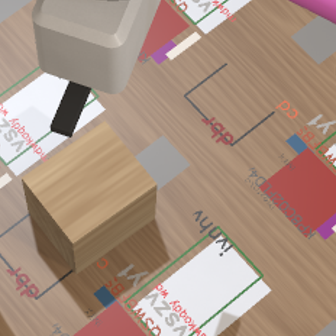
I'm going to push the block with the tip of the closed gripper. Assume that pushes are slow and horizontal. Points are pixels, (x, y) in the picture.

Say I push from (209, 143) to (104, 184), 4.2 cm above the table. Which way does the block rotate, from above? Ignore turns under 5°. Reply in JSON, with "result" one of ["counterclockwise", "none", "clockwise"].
{"result": "none"}
